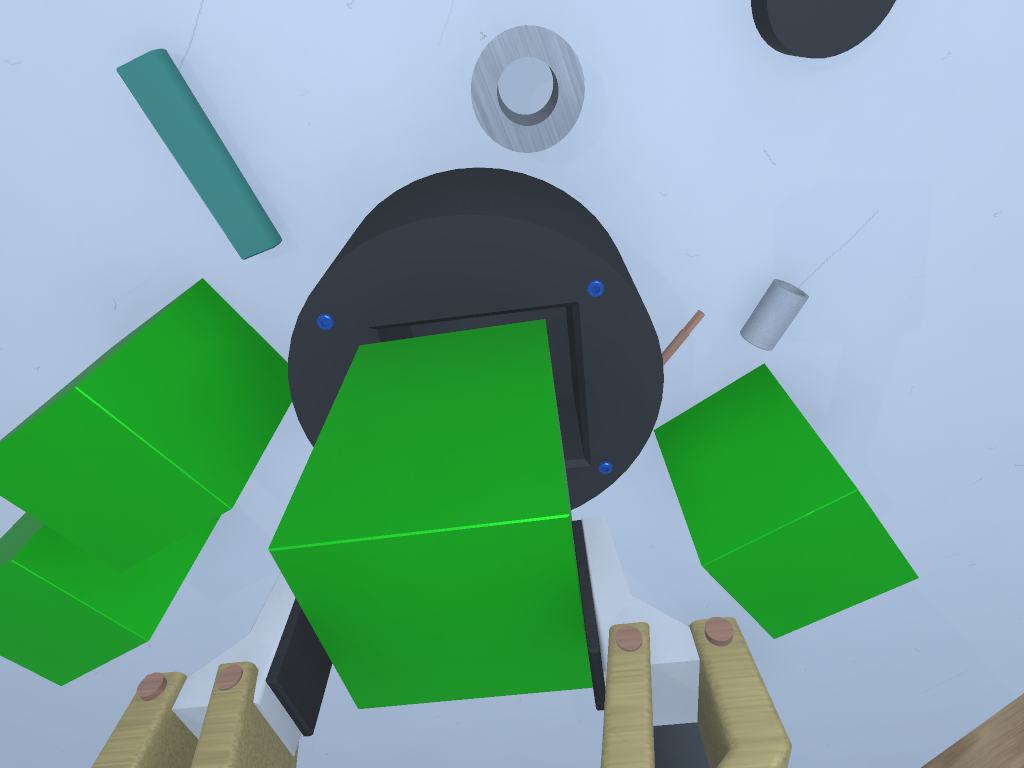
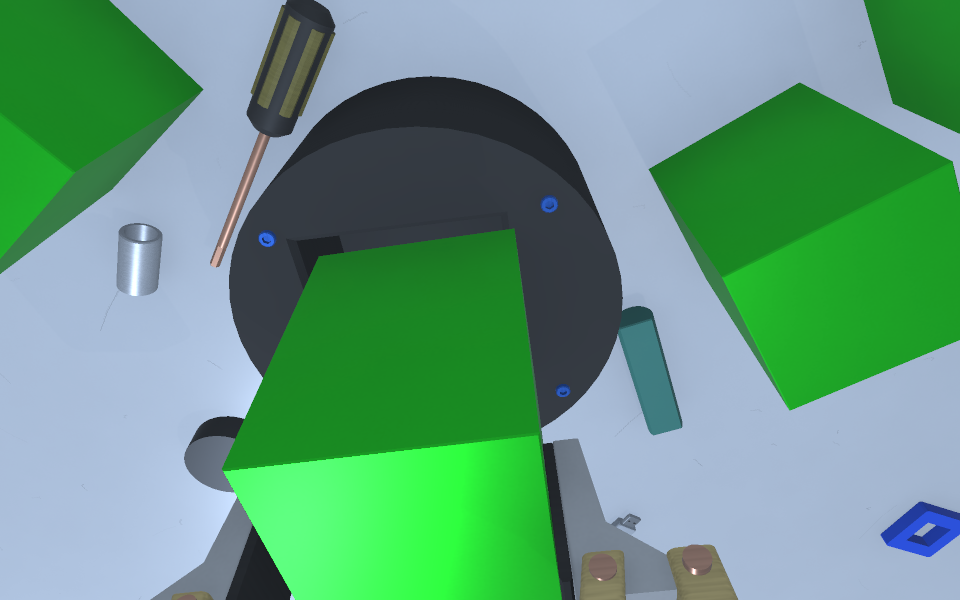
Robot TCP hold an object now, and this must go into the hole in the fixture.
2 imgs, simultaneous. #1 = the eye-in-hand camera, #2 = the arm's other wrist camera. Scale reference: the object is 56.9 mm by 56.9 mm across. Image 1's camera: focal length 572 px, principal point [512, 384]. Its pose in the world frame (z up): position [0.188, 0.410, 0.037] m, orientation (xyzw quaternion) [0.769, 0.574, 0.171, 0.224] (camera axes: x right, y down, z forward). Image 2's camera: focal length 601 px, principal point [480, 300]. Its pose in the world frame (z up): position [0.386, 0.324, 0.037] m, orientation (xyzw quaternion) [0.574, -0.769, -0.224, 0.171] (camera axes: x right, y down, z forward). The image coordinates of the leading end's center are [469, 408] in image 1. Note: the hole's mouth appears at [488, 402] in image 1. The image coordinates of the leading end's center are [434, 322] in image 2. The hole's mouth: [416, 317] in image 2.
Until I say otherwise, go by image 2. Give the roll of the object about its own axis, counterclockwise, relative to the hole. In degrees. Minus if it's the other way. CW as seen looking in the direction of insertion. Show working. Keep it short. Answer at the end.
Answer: Across its leading end, its midline runs from [345, 334] to [525, 310]
Matched to the hole, that would run from [345, 332] to [525, 312]
So it's rolled about 1° counterclockwise
Answer: 1
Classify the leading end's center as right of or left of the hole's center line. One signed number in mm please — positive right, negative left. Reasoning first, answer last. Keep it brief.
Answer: Leading end at [434, 322], hole at [416, 317]
Gap along the axis ≈ 3.2 mm
Pushed straight in, it lands at [435, 316]
Its miss has a component of 18.9 px right
Scale that way ≈ 3.18 px/mm
Offset = 18.9 / 3.18 = 5.9 mm
Answer: 5.9
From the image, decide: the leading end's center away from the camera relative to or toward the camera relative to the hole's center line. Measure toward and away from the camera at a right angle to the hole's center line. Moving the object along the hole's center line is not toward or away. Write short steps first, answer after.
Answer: Image 2: leading end at [434, 322], hole at [416, 317]
Image 1: leading end at [469, 408], hole at [488, 402]
Let g be the gap along the axis, d the offset away from image 2's camera, and s the offset to the right in image 2
s ≈ 5.9 mm
In image 2 it looks 0.8 mm out along the axis: 0.57 g + 0.82 d - 0.02 s = 0.8
In image 1 it looks 2.3 mm out along the axis: 0.57 g - 0.82 d - 0.07 s = 2.3
Solving: g = 3.2 mm, d = -1.1 mm
Answer: Toward
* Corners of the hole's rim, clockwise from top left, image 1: [375, 332], [572, 308], [585, 462], [418, 479]
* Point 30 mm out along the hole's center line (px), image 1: [485, 461]
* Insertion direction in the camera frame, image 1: [-0.01, -0.54, 0.84]
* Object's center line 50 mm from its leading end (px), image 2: [422, 441]
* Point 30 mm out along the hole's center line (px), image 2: [407, 379]
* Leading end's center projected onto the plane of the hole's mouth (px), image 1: [470, 402]
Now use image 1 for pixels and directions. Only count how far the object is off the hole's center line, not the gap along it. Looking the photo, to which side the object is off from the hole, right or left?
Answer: Left
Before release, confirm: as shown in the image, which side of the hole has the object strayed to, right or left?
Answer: Left
